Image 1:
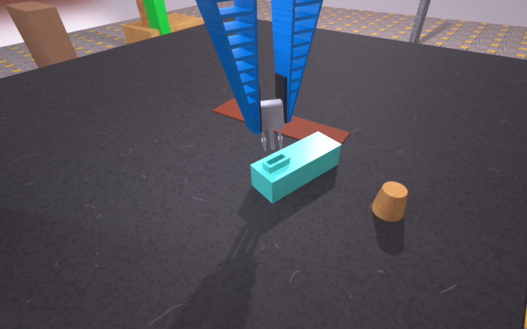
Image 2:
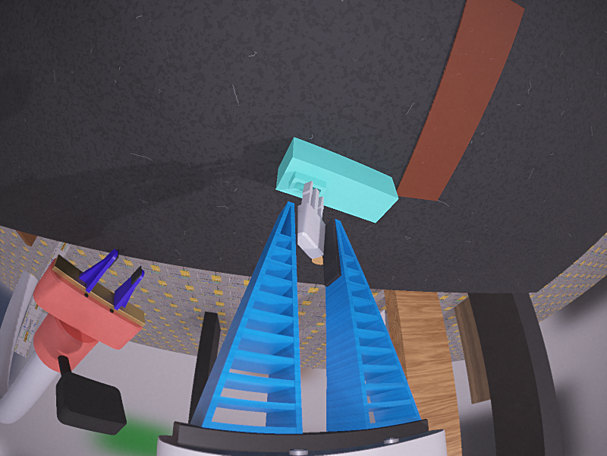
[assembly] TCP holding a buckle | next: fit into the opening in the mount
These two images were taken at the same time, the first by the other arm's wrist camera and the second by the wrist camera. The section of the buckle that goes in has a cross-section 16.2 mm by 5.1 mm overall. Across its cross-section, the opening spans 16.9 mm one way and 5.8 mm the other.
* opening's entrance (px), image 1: (276, 159)
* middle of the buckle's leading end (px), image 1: (272, 148)
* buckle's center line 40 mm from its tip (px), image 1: (268, 104)
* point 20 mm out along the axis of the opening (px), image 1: (276, 138)
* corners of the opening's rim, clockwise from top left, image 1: (265, 161), (282, 153), (286, 156), (270, 165)
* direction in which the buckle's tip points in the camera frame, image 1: [0.10, 0.73, 0.67]
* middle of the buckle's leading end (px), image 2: (314, 190)
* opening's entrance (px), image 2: (307, 188)
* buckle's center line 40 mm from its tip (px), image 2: (308, 244)
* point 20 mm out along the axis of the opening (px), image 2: (307, 212)
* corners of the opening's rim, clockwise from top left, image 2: (296, 181), (321, 190), (317, 196), (293, 187)
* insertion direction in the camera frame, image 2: [0.02, -0.76, 0.65]
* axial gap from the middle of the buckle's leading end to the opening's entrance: 7.0 mm
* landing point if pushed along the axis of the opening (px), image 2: (314, 183)
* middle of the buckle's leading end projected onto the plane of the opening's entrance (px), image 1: (273, 155)
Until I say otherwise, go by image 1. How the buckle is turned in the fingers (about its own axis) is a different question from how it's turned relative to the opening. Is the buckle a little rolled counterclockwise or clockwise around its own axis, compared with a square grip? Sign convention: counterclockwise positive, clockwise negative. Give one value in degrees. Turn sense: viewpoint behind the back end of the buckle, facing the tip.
-31
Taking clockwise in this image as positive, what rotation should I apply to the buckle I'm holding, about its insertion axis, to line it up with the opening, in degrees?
-35°
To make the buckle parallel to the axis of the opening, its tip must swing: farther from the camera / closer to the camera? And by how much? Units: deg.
closer, 4 degrees
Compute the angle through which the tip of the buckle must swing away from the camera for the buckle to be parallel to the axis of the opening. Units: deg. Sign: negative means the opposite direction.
-4
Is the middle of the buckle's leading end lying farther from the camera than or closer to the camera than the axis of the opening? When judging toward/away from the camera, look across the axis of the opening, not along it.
farther
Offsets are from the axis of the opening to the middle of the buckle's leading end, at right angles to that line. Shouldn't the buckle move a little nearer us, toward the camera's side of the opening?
Yes
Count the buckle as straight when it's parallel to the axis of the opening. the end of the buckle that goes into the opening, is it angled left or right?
right
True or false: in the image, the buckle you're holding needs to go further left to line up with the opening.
False
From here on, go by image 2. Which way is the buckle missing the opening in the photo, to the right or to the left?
It's missing it to the right.
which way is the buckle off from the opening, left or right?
right
